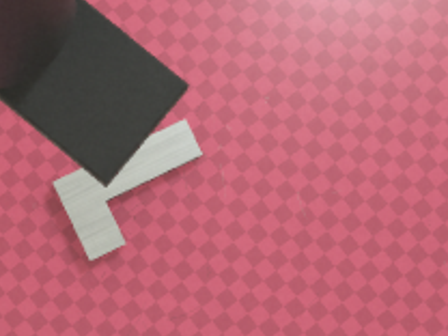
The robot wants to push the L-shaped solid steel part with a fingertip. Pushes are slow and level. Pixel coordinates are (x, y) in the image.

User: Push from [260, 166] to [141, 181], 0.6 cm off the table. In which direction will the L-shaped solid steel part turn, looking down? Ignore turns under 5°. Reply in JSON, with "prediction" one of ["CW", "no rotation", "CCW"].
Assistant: {"prediction": "CCW"}
